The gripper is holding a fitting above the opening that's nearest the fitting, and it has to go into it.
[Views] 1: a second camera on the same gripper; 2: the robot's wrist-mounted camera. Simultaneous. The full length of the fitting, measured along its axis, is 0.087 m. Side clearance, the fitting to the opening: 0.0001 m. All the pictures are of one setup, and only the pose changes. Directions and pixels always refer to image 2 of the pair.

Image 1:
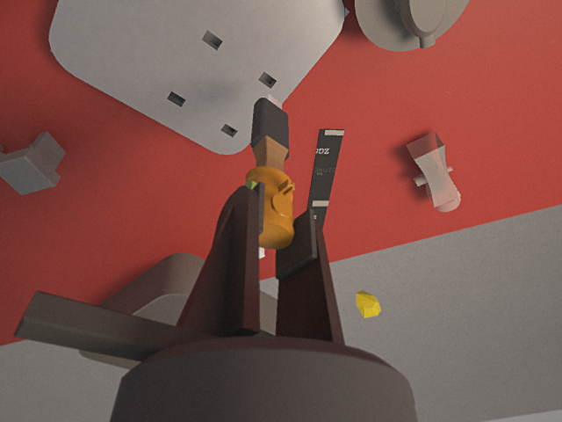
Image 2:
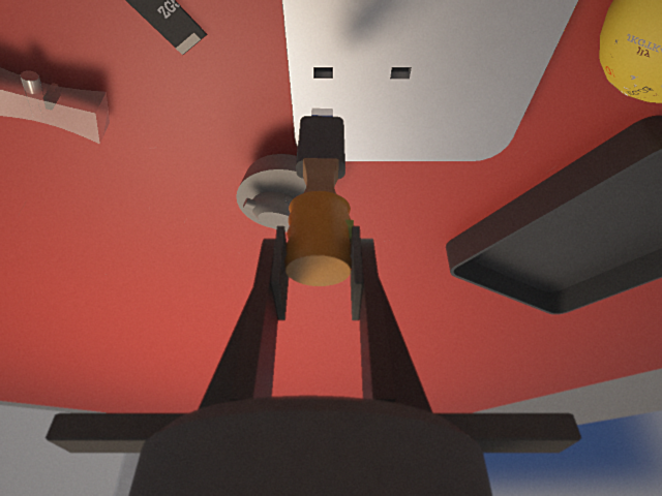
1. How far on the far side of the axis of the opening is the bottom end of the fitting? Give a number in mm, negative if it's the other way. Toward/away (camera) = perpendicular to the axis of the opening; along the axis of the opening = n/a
1.5

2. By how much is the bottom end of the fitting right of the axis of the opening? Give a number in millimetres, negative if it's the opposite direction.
-0.1

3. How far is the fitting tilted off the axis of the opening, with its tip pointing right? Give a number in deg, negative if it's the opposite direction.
0

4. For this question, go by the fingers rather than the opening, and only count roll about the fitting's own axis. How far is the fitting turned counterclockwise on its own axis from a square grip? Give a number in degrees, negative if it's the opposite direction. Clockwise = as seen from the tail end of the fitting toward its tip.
-2

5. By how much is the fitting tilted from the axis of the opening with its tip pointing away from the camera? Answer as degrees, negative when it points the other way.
6

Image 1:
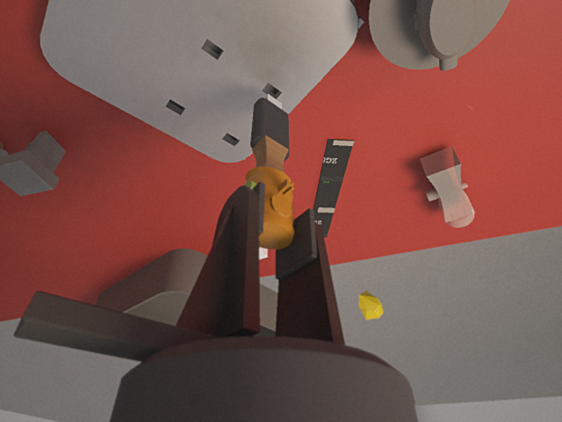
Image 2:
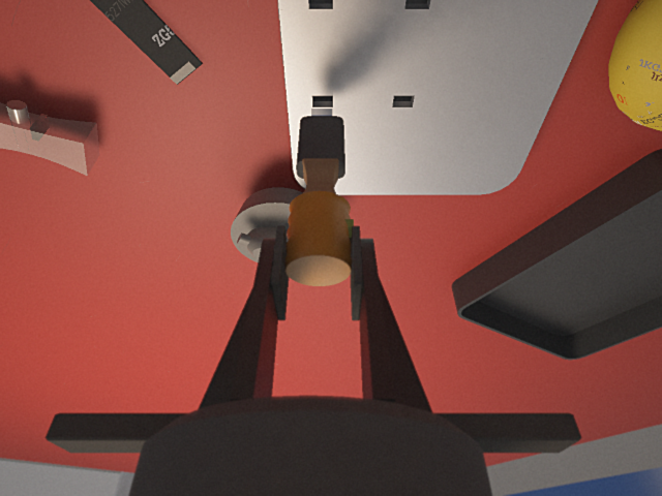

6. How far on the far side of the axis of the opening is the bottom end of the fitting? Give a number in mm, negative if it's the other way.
0.0

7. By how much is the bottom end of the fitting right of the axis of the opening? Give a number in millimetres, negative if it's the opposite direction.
0.0

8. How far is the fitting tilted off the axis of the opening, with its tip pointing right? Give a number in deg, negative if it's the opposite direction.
0

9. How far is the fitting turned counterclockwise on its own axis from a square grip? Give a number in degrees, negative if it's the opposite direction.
0

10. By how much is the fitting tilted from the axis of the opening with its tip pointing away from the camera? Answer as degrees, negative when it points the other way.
0

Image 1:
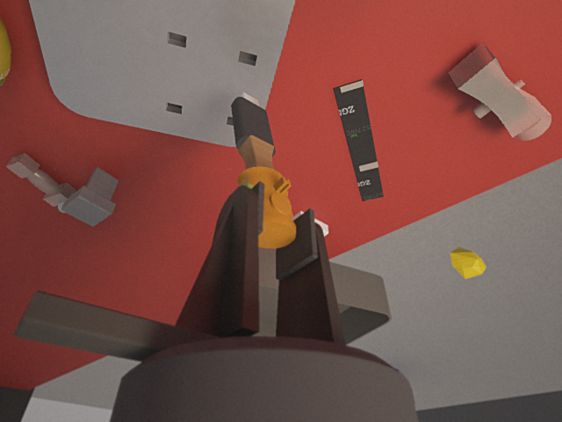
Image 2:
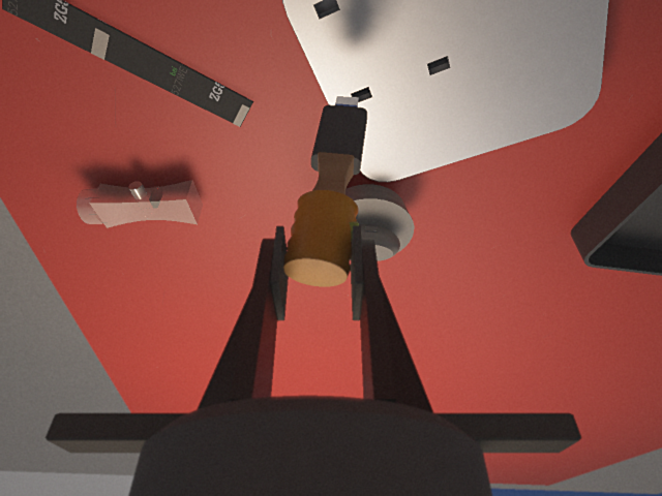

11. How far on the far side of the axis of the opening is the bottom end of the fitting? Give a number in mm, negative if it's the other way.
-9.6

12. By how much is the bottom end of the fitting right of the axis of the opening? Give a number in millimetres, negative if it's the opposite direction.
-6.5

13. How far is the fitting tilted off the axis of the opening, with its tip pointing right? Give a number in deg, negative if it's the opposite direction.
8

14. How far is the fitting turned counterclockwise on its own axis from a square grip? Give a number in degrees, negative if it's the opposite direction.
0

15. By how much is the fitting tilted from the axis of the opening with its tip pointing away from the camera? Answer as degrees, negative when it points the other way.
-4

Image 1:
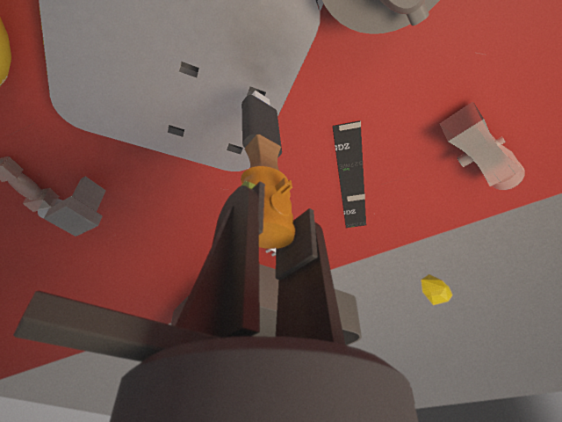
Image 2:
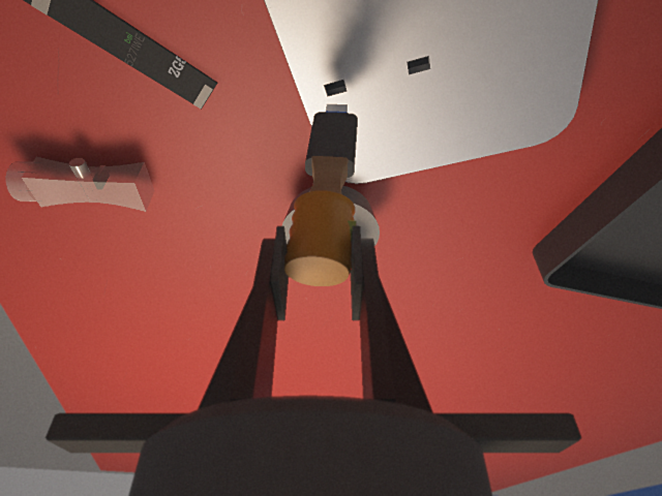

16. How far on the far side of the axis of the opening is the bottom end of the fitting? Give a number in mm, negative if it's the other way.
4.2

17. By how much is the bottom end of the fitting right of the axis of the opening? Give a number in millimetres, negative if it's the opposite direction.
0.6

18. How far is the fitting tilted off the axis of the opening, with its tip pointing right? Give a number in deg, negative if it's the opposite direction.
5

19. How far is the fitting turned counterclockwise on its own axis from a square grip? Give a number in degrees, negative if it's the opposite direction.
0

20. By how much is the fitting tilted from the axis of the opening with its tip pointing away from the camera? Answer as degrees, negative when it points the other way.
-2

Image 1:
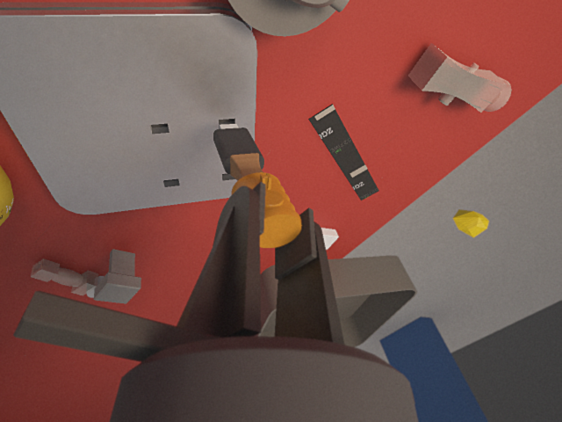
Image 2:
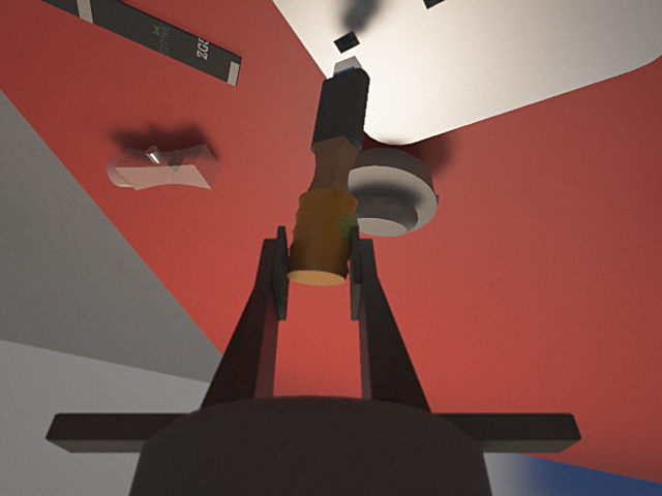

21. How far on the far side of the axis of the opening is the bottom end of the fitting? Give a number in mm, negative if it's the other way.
1.7

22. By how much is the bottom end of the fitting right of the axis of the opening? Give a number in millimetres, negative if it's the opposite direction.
3.2

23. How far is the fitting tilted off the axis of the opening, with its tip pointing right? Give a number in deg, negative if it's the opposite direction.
-6

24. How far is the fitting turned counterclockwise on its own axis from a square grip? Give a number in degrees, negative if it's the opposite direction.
33

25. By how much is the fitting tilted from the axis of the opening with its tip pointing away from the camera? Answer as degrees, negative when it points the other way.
-10
